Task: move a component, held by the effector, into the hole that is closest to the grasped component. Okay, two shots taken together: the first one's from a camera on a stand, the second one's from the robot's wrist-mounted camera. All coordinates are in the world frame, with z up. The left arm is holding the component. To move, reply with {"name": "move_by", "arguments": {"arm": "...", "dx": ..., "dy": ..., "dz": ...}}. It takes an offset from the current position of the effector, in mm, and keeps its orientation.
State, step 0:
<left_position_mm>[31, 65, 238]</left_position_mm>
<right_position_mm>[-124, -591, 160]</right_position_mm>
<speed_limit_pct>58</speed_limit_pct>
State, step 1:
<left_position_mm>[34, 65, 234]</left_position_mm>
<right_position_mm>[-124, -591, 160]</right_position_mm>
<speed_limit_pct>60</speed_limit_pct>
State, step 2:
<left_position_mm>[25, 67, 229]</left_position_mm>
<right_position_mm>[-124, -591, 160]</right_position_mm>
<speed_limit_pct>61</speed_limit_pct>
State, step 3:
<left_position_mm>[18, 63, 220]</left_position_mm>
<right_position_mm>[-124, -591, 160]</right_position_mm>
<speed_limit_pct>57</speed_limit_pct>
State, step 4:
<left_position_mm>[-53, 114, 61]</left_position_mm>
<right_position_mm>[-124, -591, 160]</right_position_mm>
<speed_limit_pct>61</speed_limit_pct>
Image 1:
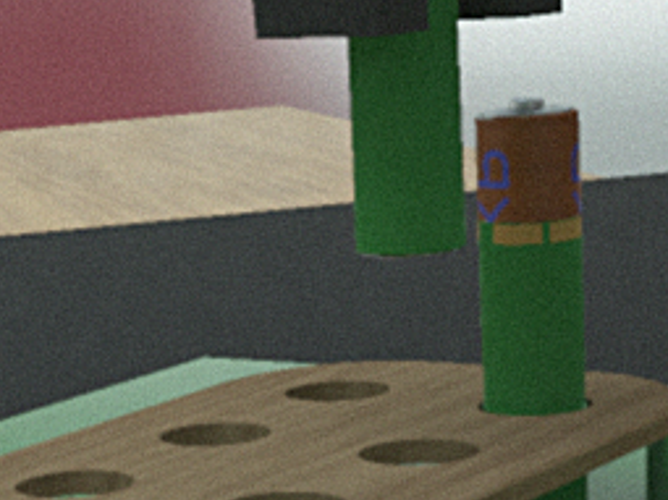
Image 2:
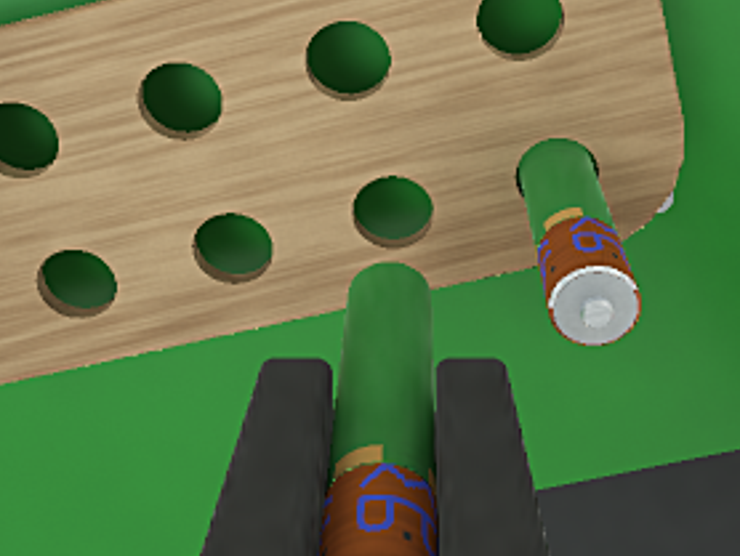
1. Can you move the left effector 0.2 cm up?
{"name": "move_by", "arguments": {"arm": "left", "dx": 0, "dy": 0, "dz": 2}}

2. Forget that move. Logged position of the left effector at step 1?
[34, 65, 234]

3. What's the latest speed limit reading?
61%
